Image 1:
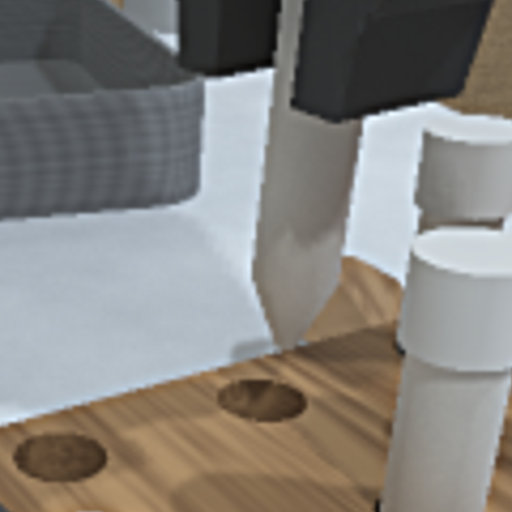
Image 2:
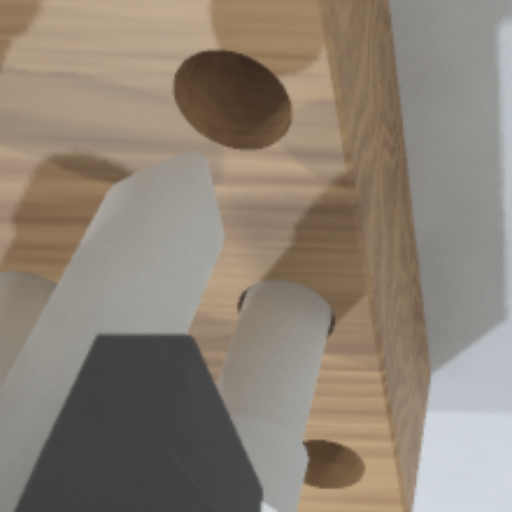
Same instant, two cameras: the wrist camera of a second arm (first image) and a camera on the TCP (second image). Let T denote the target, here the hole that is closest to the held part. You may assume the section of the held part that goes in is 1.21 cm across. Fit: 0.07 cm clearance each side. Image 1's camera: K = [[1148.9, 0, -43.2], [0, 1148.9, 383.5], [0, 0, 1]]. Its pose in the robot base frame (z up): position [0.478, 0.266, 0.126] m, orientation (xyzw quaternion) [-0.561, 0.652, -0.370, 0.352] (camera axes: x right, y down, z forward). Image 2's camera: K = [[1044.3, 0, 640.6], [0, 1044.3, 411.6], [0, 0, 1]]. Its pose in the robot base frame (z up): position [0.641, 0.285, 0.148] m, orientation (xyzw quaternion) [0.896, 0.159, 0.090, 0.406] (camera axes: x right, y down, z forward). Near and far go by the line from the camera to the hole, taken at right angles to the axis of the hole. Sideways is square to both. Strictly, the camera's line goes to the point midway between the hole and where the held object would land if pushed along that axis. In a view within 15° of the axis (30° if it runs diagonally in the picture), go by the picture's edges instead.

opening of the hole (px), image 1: [261, 399]
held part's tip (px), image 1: [285, 345]
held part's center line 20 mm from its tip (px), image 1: [302, 218]
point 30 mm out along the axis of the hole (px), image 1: [279, 213]
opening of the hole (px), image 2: [233, 102]
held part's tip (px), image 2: [193, 161]
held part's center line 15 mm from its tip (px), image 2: [152, 248]
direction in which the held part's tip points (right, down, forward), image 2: [0.00, -0.76, 0.65]
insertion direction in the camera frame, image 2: [-0.03, -0.75, 0.66]
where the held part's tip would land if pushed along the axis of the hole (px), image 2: [214, 111]
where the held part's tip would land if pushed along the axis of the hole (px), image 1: [279, 404]

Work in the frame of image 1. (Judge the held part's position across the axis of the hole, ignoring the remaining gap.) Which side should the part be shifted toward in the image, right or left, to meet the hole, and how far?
Left, 3 mm

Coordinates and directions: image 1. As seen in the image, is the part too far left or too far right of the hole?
Too far right

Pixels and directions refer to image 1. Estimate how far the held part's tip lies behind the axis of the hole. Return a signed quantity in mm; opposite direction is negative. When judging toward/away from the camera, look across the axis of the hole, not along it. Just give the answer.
-1

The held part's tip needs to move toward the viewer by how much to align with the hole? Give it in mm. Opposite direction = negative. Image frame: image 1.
-1

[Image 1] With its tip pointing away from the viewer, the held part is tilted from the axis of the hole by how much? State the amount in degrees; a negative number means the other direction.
1
